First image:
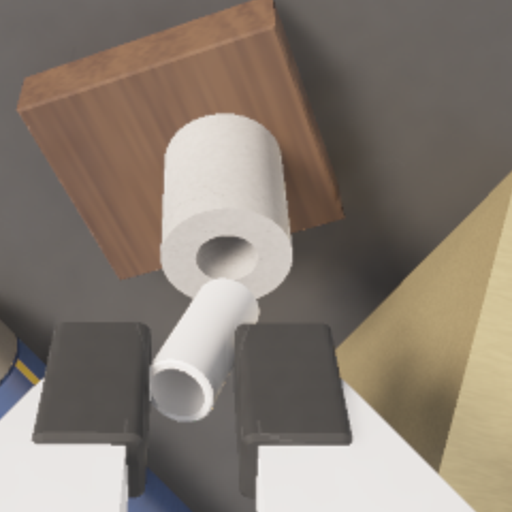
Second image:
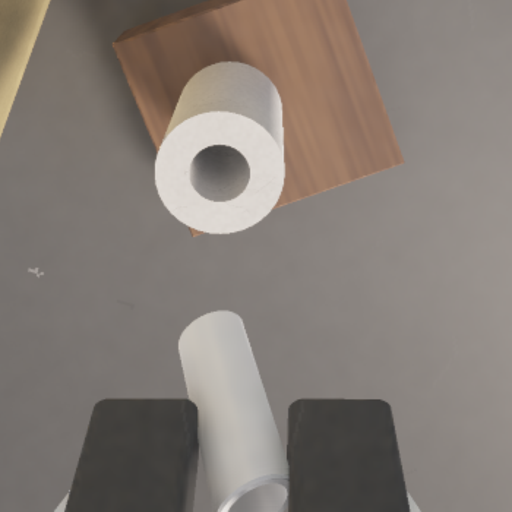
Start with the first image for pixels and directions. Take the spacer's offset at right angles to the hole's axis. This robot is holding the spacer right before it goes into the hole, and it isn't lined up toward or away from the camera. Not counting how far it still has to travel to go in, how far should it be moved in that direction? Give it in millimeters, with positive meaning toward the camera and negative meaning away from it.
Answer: -9.4 mm

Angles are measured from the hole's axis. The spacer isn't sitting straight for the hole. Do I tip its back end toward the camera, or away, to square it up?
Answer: Away

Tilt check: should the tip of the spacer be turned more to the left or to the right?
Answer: left

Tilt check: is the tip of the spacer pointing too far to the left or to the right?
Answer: right

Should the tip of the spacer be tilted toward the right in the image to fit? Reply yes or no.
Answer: no
